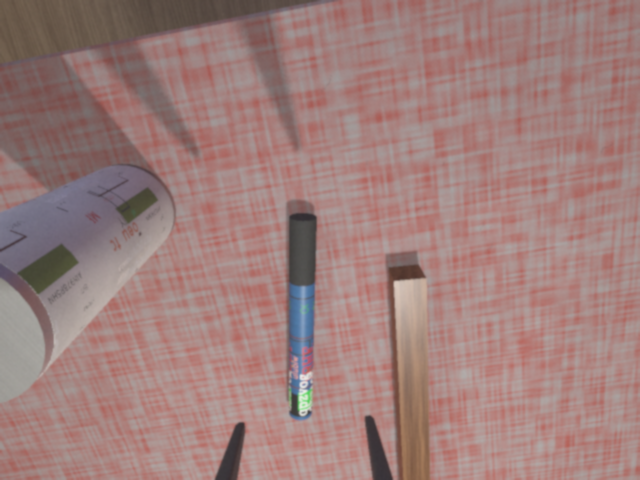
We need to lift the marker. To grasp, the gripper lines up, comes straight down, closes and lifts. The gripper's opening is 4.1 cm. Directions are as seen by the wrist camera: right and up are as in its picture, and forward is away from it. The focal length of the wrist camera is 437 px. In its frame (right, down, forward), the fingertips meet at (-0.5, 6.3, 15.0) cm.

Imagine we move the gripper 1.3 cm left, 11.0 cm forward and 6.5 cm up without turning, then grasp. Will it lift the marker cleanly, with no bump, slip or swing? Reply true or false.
true
